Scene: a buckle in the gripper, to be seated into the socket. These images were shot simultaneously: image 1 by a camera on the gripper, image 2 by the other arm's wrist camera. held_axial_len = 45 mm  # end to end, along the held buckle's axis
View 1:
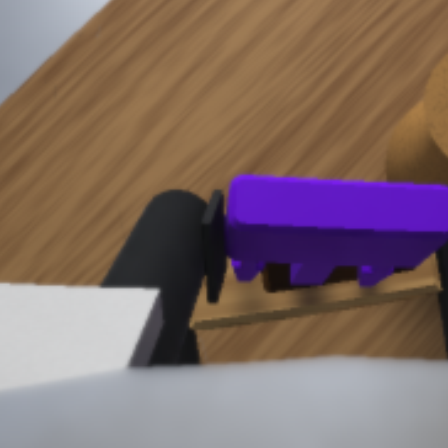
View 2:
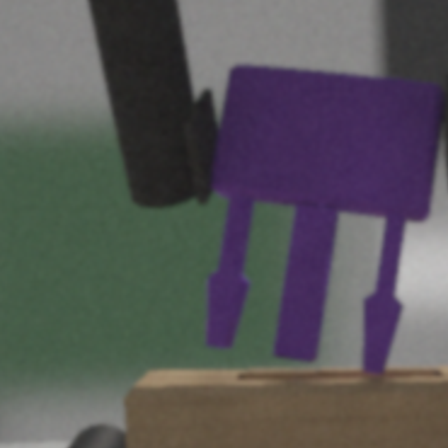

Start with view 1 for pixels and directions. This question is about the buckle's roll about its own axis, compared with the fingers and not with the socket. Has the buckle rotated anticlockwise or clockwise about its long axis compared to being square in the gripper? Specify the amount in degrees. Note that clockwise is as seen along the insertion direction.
1 deg clockwise
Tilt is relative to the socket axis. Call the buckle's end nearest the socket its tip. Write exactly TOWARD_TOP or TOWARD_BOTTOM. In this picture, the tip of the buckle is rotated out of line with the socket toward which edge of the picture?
TOWARD_BOTTOM
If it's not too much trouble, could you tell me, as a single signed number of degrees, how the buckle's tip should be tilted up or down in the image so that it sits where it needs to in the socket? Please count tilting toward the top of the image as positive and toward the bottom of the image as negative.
+8°
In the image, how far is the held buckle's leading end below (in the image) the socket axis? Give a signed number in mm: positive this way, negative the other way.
+1
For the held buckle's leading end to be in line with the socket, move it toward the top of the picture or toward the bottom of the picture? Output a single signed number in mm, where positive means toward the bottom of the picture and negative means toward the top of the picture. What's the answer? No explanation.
-1
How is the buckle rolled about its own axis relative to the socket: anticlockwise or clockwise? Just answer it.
Clockwise
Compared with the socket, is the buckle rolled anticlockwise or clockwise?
Clockwise
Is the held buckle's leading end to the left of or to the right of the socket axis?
Left
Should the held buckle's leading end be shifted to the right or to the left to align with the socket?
Right
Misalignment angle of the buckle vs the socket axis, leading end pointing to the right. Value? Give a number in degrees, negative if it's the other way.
-9
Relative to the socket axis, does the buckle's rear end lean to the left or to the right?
Right
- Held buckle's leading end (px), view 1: (305, 270)
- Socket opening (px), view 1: (339, 265)
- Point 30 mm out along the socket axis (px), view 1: (343, 249)
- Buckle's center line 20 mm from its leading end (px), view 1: (320, 247)
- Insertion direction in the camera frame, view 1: [0.01, 0.29, 0.96]
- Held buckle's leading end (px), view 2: (294, 359)
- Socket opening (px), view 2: (340, 374)
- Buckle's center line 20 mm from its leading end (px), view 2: (314, 233)
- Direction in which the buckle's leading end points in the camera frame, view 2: [-0.15, 0.99, 0.01]
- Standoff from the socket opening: 2 mm
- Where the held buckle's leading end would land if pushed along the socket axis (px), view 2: (295, 375)
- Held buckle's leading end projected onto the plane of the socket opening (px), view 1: (306, 271)
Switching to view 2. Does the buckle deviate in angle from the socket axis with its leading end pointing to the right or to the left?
Left
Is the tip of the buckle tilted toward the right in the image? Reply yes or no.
no
